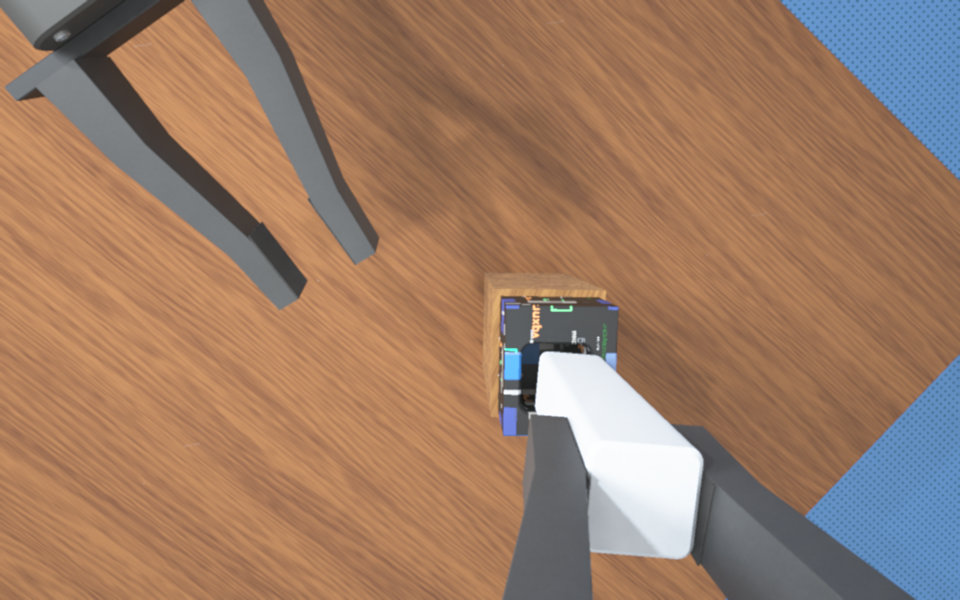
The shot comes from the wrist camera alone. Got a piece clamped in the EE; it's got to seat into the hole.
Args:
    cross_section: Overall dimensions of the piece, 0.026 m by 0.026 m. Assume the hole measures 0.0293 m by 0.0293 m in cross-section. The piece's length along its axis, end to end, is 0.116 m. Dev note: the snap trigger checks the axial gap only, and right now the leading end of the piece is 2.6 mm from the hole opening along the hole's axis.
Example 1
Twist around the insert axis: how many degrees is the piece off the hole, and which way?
3.7°, clockwise

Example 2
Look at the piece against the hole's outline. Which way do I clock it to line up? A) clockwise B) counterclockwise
B

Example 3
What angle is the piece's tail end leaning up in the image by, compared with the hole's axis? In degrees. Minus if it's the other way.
+1.3

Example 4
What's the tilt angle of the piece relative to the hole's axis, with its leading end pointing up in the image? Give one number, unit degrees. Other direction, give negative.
-1.3

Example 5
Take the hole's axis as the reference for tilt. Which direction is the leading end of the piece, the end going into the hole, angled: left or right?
right

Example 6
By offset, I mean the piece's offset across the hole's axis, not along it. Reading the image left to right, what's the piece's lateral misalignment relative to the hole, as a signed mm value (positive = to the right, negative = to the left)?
+5 mm

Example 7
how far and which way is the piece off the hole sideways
5 mm right

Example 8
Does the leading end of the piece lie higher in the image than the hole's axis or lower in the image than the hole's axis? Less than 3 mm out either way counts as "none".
none

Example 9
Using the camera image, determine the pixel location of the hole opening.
[556, 379]

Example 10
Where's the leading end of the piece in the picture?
[569, 384]

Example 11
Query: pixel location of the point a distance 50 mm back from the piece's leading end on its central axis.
[590, 418]

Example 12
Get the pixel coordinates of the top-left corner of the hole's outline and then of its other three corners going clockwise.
[521, 343], [592, 344], [589, 413], [519, 413]

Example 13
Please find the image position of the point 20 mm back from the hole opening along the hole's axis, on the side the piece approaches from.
[564, 391]

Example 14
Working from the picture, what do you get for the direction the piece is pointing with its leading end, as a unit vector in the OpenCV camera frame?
[0.00, -0.09, 1.00]

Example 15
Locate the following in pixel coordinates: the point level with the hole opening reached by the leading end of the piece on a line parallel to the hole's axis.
[567, 382]

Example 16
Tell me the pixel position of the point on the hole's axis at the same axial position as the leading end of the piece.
[557, 380]

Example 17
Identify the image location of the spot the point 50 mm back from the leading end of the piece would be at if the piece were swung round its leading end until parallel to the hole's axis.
[595, 422]
